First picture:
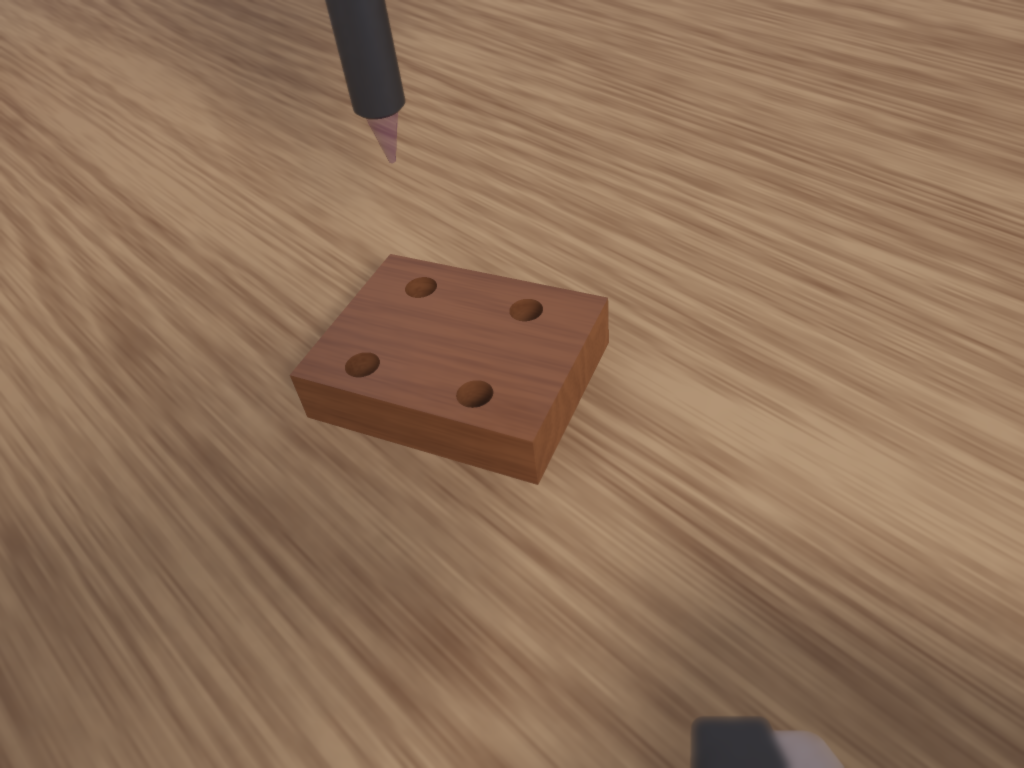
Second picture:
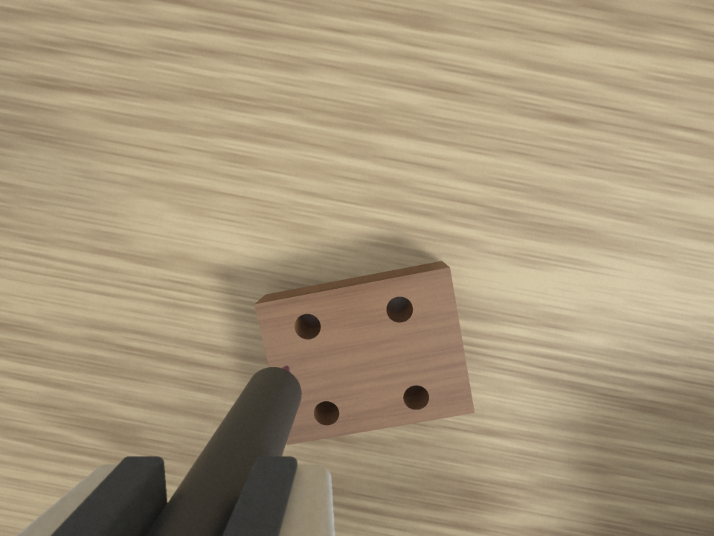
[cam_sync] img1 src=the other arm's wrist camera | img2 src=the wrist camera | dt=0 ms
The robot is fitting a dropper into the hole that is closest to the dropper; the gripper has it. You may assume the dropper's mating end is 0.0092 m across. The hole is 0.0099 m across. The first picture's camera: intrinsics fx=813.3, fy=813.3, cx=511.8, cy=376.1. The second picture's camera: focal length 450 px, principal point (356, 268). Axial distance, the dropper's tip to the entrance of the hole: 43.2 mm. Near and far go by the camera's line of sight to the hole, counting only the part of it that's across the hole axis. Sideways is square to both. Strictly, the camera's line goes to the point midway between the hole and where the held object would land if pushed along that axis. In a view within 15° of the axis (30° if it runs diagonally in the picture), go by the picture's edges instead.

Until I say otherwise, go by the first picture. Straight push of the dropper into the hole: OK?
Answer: Yes. It's lined up and straight, so guide it straight in.
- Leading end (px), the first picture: (392, 161)
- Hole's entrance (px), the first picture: (421, 287)
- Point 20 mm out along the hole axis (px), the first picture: (408, 233)
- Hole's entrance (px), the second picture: (307, 326)
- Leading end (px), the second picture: (286, 368)
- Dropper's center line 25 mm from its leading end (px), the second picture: (265, 409)
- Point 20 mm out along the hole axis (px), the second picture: (299, 343)
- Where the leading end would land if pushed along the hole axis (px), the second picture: (307, 326)
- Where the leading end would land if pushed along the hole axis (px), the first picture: (421, 286)
